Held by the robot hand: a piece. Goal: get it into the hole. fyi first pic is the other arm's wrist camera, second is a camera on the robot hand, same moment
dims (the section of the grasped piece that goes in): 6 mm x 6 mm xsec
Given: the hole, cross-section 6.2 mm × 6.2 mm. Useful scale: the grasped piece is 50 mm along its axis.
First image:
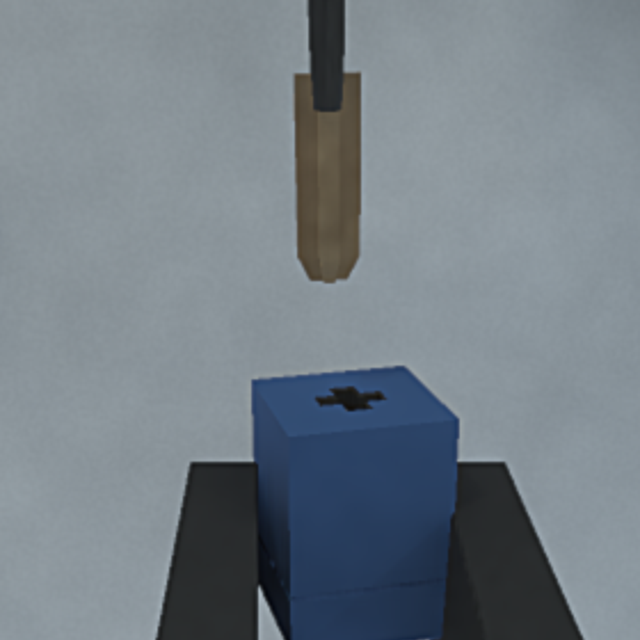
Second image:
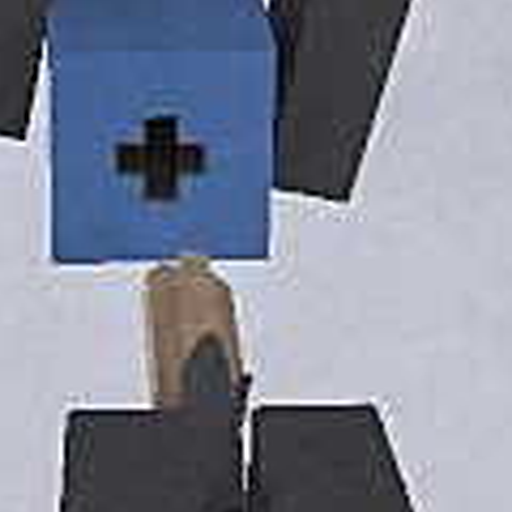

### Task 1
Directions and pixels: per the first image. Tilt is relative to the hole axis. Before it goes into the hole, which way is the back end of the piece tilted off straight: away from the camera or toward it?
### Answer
The back end is tilted 2° away from the camera.
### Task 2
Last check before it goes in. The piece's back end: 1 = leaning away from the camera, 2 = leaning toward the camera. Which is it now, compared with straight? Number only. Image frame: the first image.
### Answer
1
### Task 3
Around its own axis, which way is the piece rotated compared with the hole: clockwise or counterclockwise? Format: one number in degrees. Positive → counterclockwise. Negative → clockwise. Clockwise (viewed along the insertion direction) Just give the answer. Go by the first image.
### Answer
-12
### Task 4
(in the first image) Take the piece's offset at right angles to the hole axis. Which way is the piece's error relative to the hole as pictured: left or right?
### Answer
Left
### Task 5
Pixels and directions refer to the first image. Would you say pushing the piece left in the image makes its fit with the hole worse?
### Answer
Yes
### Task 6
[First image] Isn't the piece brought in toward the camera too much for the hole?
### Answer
No
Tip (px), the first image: (328, 279)
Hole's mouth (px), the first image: (350, 398)
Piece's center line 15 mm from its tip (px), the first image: (327, 115)
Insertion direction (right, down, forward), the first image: [0.02, 0.89, 0.45]
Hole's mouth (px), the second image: (161, 160)
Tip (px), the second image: (184, 274)
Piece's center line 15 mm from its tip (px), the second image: (196, 381)
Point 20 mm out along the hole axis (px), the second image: (175, 276)
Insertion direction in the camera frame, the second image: [-0.01, -0.55, 0.84]
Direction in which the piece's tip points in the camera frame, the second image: [-0.01, -0.58, 0.81]
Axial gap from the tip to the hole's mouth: 11 mm
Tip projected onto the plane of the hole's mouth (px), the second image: (176, 212)
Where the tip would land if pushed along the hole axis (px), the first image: (328, 385)
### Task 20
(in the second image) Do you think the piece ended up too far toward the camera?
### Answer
No
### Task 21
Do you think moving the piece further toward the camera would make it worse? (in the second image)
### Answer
No
